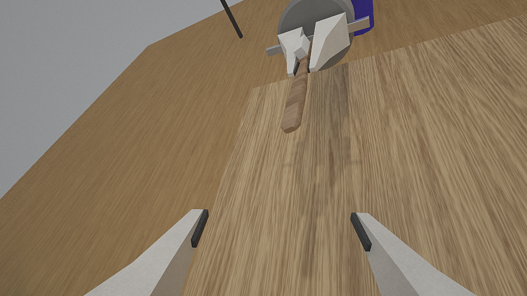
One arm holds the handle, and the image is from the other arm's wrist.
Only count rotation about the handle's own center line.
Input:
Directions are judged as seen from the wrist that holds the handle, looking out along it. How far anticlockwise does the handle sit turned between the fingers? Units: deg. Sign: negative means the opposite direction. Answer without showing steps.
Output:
-20
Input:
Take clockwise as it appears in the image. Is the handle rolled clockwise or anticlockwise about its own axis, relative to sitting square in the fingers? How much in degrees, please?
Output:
20 degrees anticlockwise
